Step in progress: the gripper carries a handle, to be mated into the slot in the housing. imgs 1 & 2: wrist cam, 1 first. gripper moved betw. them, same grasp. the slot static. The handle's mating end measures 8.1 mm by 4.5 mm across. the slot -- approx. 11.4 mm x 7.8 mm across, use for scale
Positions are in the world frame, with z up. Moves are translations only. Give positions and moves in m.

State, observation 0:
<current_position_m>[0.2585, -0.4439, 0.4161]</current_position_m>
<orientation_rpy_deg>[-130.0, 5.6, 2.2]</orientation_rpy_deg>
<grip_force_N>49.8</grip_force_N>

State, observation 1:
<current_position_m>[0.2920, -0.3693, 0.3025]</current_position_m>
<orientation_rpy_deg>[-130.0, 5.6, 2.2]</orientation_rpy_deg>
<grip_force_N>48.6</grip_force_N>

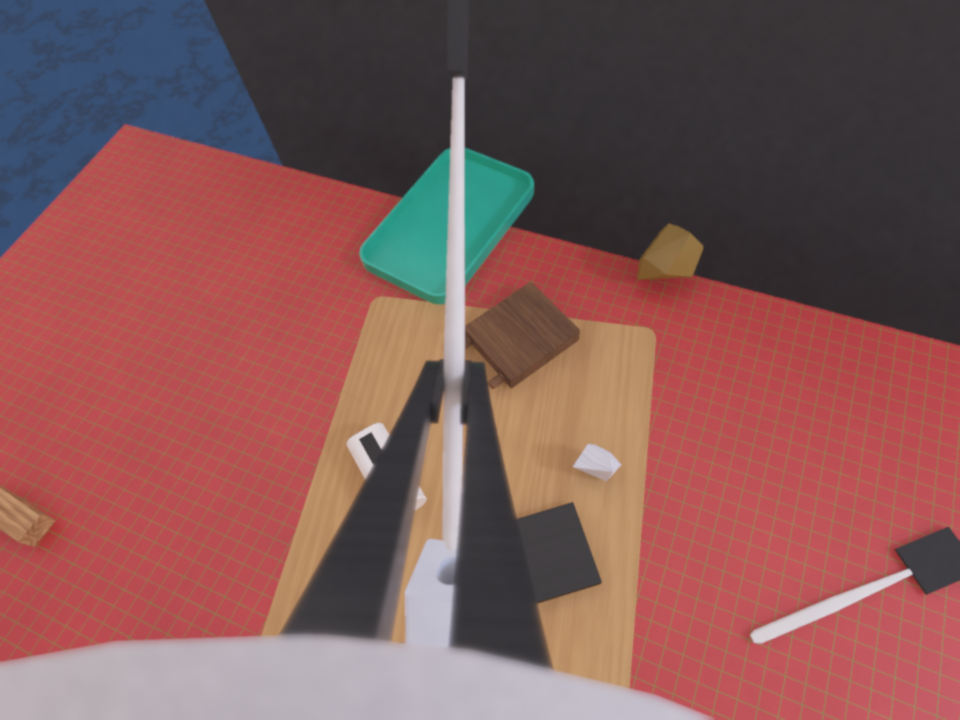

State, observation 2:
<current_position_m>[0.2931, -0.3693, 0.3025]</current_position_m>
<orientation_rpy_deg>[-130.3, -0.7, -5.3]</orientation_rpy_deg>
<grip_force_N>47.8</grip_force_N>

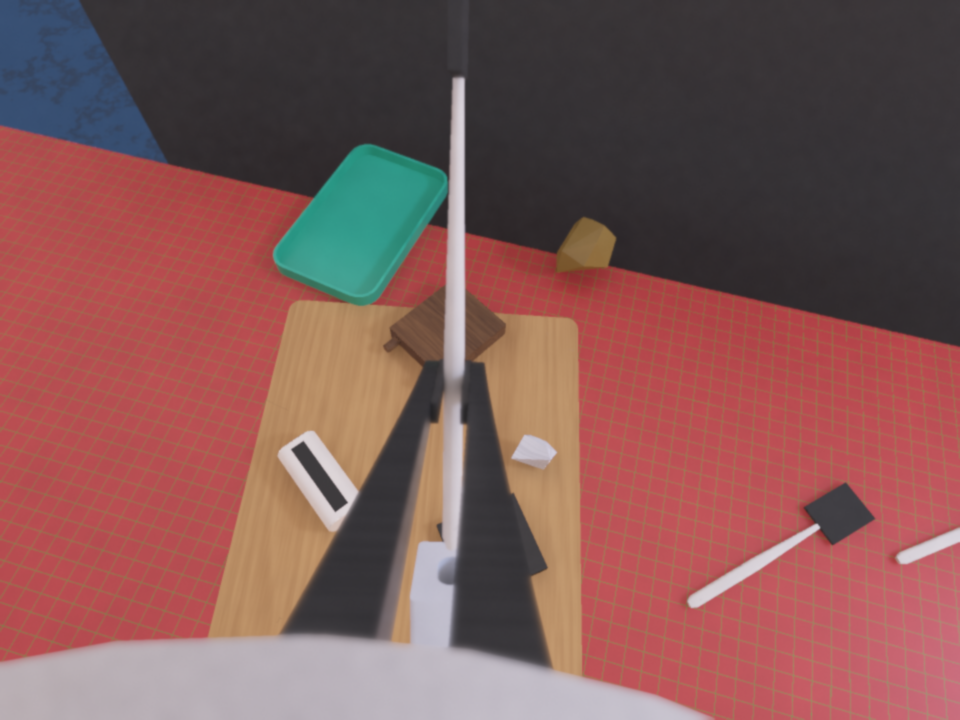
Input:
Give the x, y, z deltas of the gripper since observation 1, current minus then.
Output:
[0.0011, 0.0000, 0.0000]
